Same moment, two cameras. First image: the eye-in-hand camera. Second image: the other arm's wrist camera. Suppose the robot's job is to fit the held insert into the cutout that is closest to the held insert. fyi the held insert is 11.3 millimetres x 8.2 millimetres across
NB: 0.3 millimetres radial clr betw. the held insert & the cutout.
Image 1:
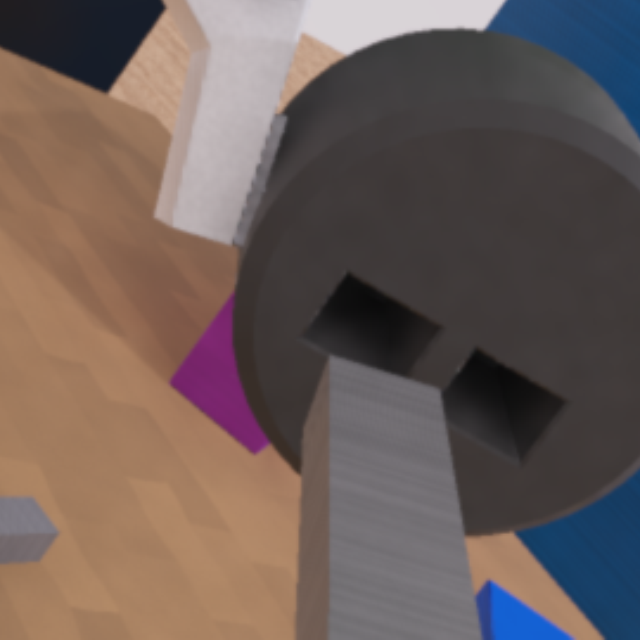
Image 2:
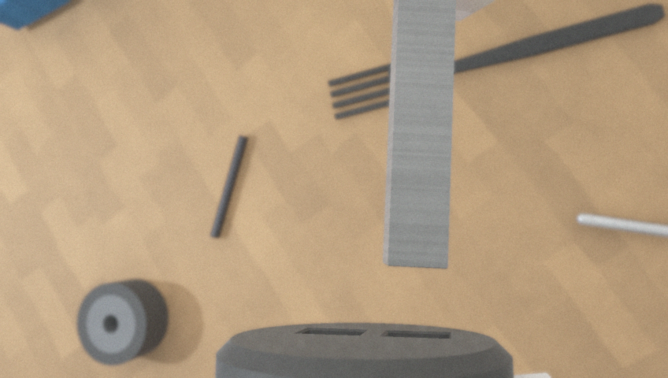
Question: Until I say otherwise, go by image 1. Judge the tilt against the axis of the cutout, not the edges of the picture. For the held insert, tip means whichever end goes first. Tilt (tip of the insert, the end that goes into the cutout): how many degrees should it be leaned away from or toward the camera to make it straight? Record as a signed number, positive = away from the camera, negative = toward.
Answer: -4.8°

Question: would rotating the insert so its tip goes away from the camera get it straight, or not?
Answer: no

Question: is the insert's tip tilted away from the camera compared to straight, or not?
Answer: yes

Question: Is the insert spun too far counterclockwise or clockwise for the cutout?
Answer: Counterclockwise

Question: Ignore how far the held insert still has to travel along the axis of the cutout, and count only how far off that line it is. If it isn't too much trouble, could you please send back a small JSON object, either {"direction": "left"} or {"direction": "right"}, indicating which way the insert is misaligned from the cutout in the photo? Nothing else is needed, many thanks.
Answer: {"direction": "left"}

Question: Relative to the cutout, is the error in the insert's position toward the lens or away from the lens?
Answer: Away from the lens
